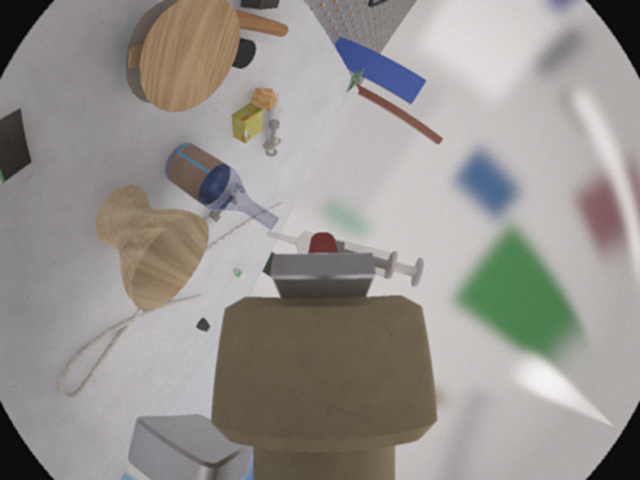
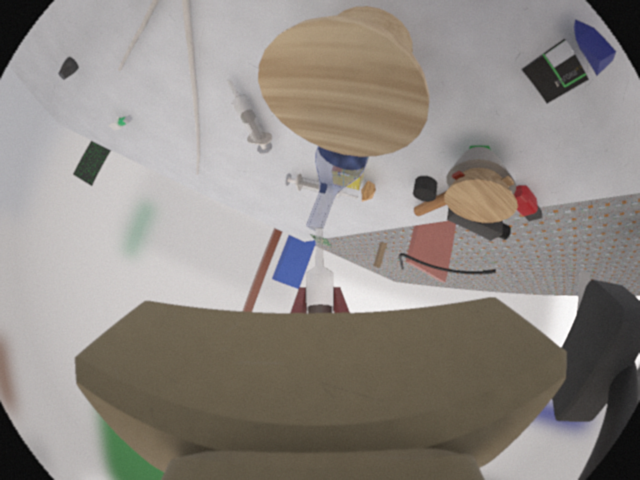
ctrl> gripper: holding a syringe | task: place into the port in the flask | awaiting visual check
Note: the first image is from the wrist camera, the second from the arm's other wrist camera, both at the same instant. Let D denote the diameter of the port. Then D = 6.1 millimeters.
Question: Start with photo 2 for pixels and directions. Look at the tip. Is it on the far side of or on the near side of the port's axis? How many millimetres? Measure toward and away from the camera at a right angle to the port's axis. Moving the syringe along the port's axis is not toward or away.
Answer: 10 mm to the near side
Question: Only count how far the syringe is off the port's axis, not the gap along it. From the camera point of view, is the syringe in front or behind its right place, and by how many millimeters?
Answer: In front, 10 mm
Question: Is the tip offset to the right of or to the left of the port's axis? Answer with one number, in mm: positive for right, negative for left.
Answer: 2
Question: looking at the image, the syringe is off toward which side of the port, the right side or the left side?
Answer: the right side
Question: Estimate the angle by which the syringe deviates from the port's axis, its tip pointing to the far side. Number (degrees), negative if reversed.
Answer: -6
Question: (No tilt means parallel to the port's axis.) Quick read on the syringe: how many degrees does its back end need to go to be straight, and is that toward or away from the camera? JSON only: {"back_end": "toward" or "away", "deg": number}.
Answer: {"back_end": "toward", "deg": 6}
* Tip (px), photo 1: [268, 233]
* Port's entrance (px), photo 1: [274, 223]
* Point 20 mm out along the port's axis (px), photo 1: [302, 241]
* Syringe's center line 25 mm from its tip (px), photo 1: [308, 244]
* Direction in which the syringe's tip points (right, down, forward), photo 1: [-0.95, -0.24, 0.21]
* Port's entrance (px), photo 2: [314, 228]
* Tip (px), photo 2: [319, 227]
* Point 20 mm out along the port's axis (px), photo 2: [300, 264]
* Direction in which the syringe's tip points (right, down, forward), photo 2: [-0.01, -1.00, 0.10]
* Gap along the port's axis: 2 mm
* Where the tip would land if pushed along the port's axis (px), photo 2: [320, 224]
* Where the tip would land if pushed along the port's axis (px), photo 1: [265, 232]
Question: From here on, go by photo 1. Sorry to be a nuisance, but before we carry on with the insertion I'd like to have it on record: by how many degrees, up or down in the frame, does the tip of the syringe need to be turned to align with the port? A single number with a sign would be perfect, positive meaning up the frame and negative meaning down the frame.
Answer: +17°
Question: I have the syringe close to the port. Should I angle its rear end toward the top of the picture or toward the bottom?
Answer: Bottom
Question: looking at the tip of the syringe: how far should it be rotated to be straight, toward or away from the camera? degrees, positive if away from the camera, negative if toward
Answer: -14°
